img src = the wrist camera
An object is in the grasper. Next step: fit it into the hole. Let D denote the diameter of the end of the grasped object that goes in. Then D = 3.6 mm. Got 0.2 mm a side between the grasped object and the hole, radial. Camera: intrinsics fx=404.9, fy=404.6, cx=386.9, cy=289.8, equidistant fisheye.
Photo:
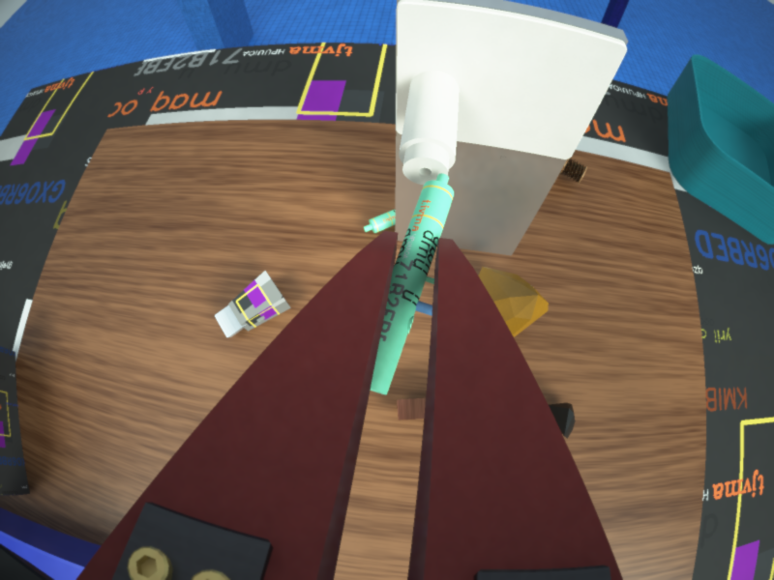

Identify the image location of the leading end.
(443, 176)
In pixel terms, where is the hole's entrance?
(425, 171)
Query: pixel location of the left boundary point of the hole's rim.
(419, 171)
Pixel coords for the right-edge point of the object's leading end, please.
(448, 178)
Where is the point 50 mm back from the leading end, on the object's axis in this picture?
(392, 323)
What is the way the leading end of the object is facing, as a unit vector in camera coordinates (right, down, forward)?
[0.33, -0.90, 0.29]
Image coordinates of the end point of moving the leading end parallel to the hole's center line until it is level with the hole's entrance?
(443, 171)
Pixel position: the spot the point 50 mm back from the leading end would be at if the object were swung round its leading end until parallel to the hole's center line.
(428, 329)
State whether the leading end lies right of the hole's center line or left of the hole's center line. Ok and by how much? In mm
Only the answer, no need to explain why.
right, 5.9 mm
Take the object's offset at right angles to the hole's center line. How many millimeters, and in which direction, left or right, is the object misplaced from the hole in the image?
5.9 mm, right
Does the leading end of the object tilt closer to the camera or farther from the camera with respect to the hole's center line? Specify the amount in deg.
closer, 2 degrees
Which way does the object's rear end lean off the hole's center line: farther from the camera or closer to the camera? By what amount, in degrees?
farther, 2 degrees
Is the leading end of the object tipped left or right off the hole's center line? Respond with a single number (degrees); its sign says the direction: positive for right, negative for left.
11
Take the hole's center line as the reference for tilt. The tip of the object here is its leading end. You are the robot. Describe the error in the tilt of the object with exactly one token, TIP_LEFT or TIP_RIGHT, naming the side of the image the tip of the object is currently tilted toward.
TIP_RIGHT
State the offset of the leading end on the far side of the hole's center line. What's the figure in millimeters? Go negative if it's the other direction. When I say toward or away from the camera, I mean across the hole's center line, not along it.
-1.0
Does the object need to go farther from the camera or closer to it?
Farther from the camera, by 1.0 mm.
